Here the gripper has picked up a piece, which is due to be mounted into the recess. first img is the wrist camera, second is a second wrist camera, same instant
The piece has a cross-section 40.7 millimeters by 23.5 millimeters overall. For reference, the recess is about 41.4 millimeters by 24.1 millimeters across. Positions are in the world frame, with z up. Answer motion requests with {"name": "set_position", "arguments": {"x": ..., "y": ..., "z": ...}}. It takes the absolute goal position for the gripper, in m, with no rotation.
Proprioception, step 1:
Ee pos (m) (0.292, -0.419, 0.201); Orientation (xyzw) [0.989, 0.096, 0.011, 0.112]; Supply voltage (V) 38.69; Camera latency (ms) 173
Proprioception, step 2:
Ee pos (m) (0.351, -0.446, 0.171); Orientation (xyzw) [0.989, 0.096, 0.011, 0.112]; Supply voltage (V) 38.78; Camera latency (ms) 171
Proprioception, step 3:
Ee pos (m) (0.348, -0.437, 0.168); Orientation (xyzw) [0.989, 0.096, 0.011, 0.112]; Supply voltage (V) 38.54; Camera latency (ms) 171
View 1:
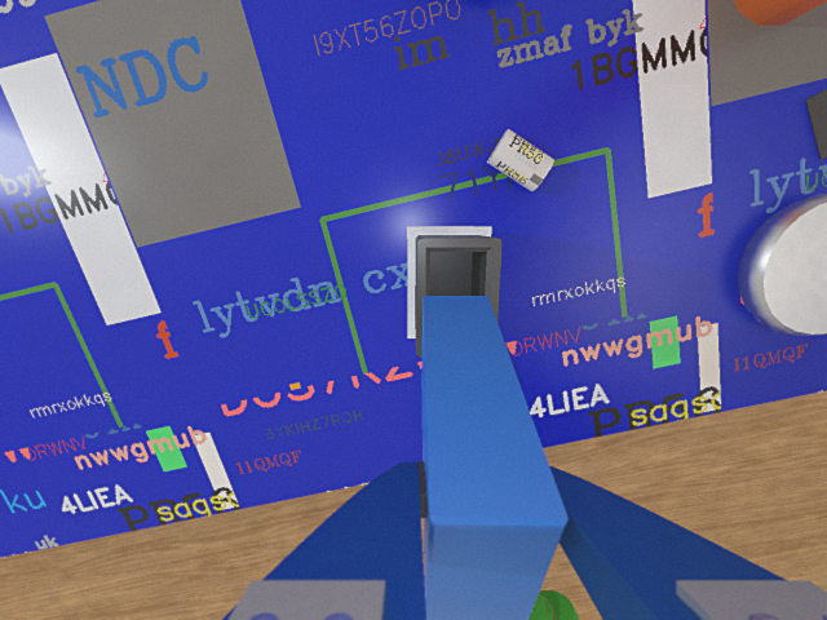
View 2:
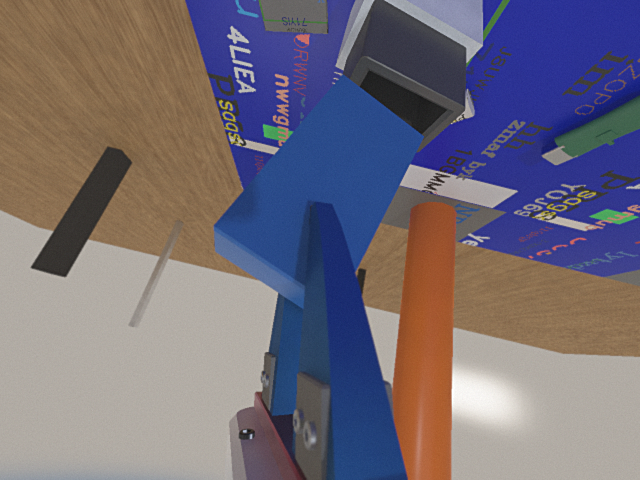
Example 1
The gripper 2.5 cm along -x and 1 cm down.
{"name": "set_position", "arguments": {"x": 0.323, "y": -0.437, "z": 0.158}}
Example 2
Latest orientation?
[0.989, 0.096, 0.011, 0.112]
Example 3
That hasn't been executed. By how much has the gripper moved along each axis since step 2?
(-0.003, 0.009, -0.003)
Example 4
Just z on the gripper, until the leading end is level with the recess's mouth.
{"name": "set_position", "arguments": {"x": 0.348, "y": -0.437, "z": 0.150}}
